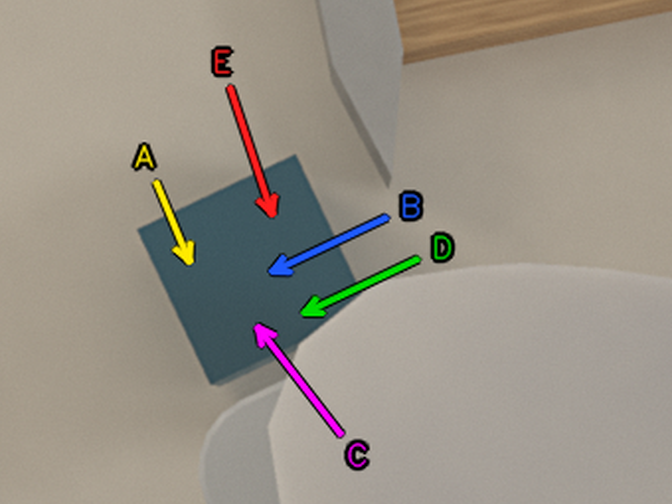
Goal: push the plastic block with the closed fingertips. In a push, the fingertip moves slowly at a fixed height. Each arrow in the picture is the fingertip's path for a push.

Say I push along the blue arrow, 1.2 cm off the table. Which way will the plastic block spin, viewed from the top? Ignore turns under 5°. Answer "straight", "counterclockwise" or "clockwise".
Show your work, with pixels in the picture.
The push goes from [386, 217] to [272, 271].
In the picture, it goes mostly left.
The center of mass is at [256, 275].
The push's line passes through the center of mass.
Pushing left, through the center of mass, slides it with almost no turn.
Answer: straight
